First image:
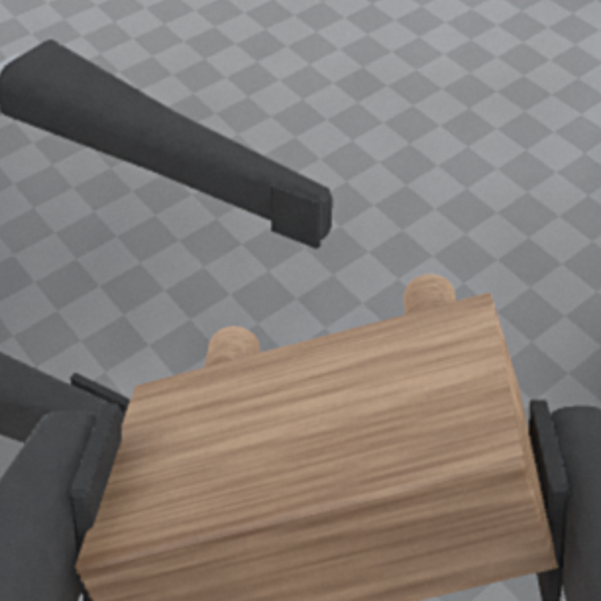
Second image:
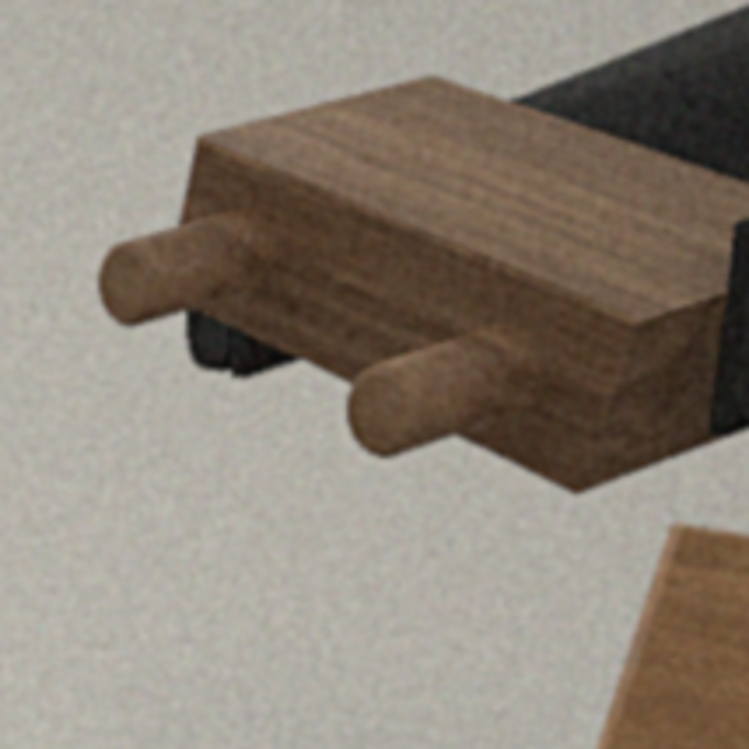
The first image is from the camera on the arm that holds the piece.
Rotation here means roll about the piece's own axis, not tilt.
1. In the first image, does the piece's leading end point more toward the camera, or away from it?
away
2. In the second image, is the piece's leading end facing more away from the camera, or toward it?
toward
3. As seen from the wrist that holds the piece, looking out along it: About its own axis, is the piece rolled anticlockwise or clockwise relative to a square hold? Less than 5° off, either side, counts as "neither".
anticlockwise
